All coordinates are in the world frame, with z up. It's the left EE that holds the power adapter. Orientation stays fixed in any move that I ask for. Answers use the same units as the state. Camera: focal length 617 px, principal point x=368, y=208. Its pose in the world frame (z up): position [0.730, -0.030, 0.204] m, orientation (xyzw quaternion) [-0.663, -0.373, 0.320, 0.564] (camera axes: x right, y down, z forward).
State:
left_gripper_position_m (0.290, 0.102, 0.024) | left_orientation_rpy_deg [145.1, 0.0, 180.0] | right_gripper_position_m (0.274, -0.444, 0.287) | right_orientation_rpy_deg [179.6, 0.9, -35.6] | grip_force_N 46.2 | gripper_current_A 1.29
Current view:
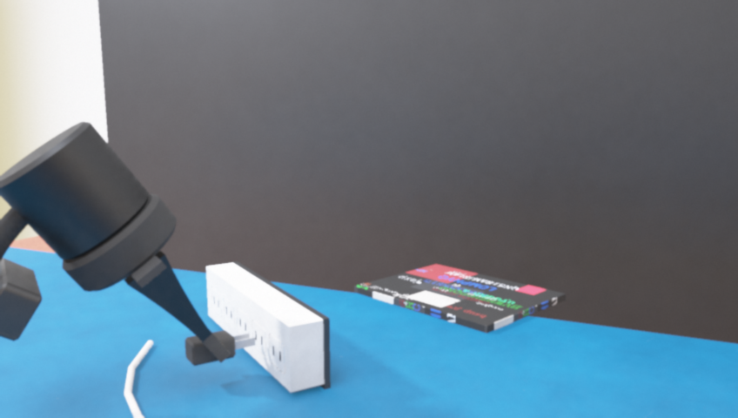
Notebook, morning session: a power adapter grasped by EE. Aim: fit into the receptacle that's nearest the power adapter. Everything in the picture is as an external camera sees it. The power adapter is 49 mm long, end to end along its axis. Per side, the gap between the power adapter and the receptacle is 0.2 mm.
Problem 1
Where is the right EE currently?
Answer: (0.274, -0.444, 0.287)
